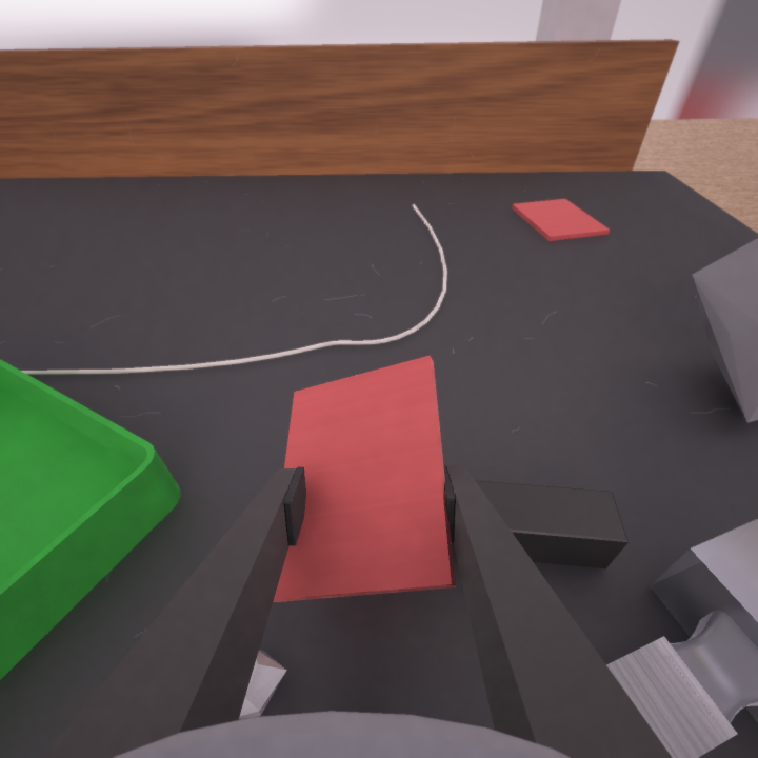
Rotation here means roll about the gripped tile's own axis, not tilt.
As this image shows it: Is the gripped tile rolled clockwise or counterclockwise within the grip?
Counterclockwise
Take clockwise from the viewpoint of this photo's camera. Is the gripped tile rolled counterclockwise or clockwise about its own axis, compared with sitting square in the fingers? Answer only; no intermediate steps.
Counterclockwise
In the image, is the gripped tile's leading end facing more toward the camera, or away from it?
Away
